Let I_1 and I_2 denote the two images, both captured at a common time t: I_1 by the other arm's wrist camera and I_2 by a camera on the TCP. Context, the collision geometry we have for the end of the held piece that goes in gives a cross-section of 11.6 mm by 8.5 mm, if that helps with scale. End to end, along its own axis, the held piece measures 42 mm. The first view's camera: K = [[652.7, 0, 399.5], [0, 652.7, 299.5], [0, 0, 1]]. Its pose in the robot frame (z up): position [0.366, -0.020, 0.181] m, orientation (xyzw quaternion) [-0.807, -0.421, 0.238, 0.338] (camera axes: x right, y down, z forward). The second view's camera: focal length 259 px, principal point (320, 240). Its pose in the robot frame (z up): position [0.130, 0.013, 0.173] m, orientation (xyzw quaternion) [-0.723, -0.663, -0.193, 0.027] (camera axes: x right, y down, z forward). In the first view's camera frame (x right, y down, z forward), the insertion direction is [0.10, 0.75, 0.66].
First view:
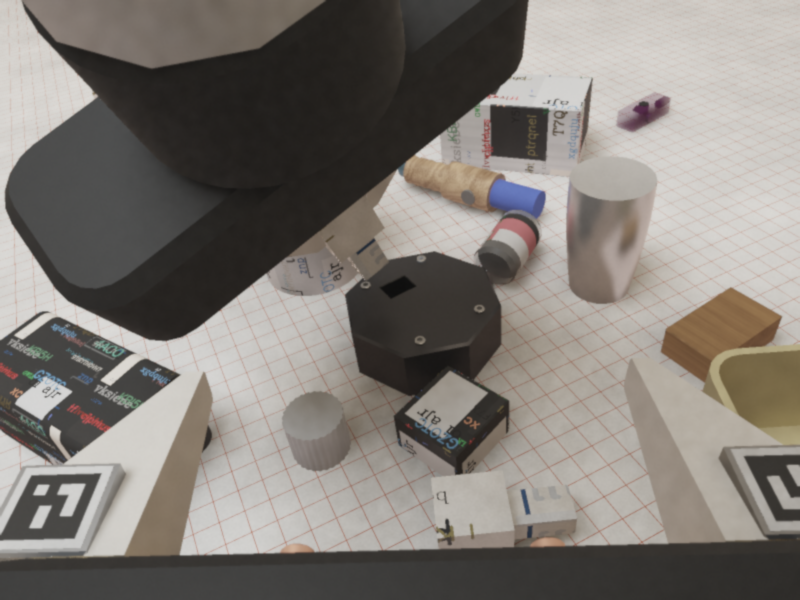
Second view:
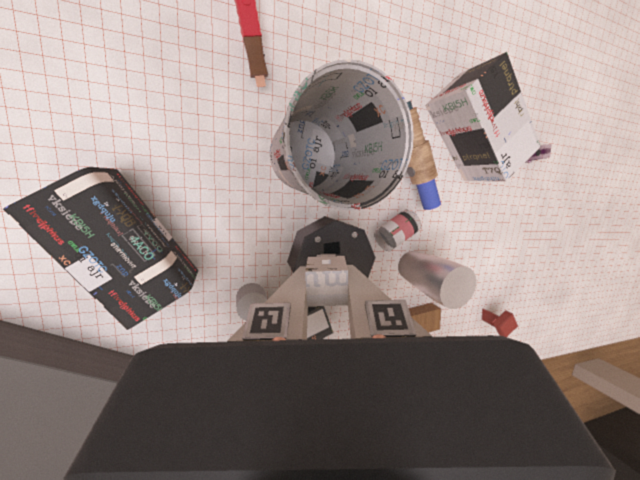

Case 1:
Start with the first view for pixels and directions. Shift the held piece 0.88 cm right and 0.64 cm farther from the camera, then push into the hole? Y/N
No. Tilt the held piece's tail end 17° right and 9° farther from the camera, pivoting on its tip. Then make that move, and push it straight in.
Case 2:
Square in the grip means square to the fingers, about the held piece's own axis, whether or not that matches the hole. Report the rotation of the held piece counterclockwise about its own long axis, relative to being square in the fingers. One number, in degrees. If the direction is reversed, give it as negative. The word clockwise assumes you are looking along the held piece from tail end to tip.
0
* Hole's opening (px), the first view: (397, 286)
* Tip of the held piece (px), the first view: (372, 266)
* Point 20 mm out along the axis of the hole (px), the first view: (392, 248)
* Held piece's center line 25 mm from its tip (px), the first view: (344, 224)
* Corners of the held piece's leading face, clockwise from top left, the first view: (356, 270), (378, 252), (388, 262), (366, 280)
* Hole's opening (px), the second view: (332, 248)
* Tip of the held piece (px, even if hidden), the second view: (326, 260)
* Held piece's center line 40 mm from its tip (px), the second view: (327, 287)
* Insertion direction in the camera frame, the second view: [-0.32, -0.22, 0.92]
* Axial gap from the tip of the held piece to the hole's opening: 1.74 cm
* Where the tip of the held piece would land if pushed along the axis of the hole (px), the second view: (317, 253)
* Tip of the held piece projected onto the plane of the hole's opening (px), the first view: (377, 299)
